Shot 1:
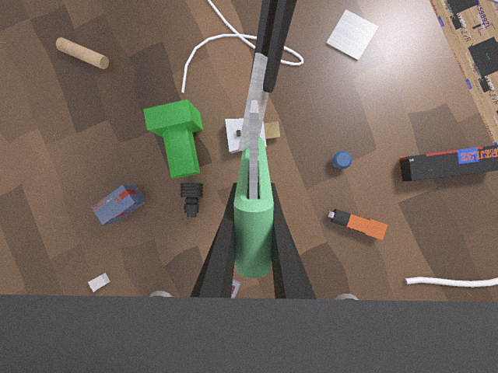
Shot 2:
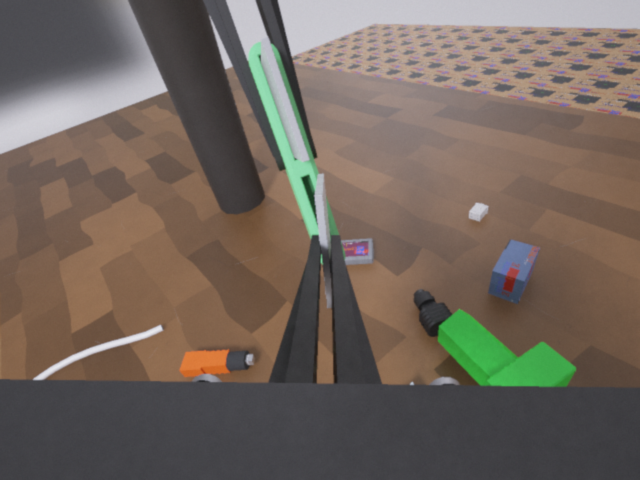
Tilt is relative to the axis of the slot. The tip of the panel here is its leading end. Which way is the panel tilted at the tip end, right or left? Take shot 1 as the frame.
Left
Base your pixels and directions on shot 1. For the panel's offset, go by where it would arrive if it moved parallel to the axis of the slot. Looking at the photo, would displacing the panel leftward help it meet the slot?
No
